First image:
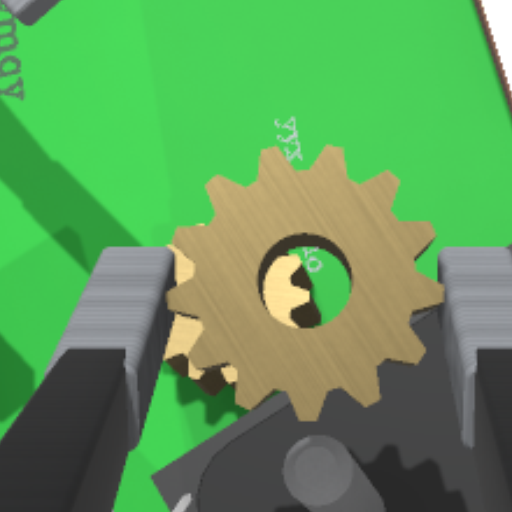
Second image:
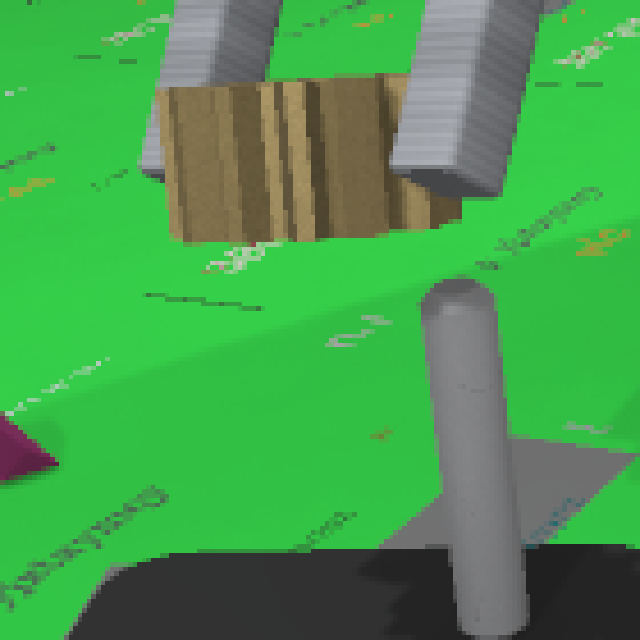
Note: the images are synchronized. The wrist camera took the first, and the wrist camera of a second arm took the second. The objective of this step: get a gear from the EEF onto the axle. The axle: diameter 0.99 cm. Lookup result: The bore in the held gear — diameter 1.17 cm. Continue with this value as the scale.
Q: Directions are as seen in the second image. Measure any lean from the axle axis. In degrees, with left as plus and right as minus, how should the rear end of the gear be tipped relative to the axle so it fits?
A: +3°

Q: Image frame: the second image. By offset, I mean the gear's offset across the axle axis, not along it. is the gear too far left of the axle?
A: yes

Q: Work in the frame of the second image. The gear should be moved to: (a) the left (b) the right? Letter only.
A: b

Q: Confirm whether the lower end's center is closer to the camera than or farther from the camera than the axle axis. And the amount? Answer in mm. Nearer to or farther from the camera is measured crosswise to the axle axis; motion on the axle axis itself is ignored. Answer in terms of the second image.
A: Closer, 14.6 mm

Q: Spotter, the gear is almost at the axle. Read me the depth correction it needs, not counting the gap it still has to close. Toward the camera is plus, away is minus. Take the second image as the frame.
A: -14.6 mm

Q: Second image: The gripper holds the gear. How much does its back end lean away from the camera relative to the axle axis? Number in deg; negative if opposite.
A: 14

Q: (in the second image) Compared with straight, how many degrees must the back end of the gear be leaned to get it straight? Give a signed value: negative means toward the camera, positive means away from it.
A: -14°
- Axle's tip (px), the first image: (316, 467)
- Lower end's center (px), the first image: (307, 290)
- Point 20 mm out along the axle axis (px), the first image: (293, 443)
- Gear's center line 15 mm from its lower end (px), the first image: (305, 281)
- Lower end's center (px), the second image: (317, 228)
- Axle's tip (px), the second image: (455, 285)
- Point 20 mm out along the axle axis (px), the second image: (437, 130)
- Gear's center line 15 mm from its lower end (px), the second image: (306, 96)
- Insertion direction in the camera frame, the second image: [0.10, 0.85, 0.51]
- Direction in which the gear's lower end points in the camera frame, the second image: [0.06, 0.95, 0.29]
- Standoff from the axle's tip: 14.4 mm
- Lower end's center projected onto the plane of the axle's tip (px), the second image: (334, 343)
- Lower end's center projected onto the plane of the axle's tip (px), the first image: (321, 317)

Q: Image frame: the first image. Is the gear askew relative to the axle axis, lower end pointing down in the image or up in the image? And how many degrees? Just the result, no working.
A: Up, 12°

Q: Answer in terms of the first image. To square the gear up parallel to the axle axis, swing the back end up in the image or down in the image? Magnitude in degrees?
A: Up, 12°
